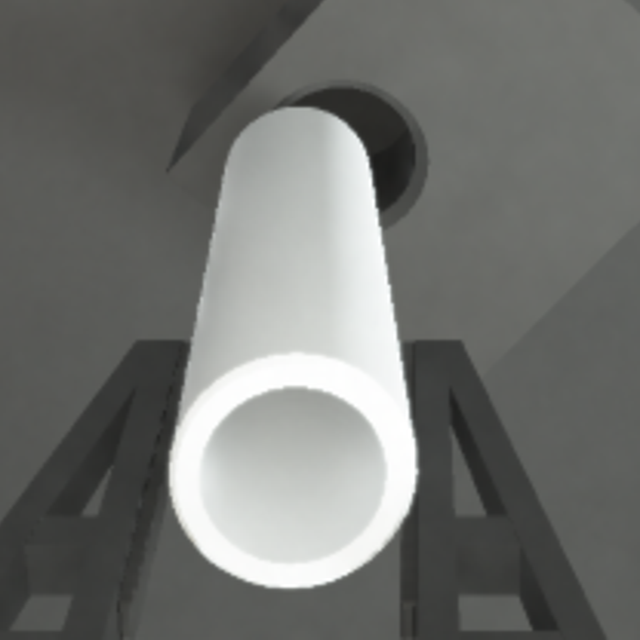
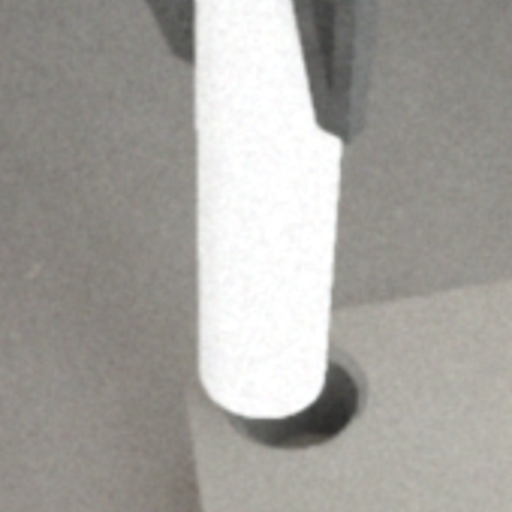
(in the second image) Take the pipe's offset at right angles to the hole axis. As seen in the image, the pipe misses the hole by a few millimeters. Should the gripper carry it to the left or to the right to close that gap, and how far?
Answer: To the right, 5.3 mm
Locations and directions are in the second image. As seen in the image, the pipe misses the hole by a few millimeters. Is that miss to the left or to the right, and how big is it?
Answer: To the left, 5.3 mm
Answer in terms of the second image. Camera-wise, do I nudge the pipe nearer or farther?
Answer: nearer
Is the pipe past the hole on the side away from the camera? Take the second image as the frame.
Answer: Yes
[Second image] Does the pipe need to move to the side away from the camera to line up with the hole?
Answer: No
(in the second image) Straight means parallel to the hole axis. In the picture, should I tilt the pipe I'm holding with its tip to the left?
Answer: No
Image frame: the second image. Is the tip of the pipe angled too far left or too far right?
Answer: Too far left
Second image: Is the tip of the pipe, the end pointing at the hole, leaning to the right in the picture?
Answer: No
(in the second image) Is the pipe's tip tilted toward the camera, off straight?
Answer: Yes.
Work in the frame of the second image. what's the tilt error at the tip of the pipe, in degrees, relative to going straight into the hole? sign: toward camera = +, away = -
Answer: +2°
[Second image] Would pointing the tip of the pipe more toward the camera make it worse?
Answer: Yes
